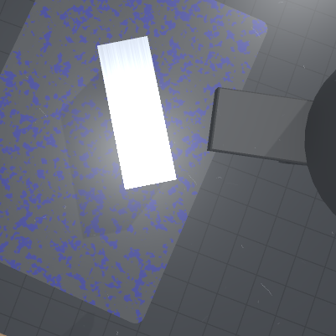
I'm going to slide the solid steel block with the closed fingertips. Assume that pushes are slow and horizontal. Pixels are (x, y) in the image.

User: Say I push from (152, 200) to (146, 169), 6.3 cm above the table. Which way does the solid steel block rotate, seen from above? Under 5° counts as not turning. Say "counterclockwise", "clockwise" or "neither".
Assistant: neither
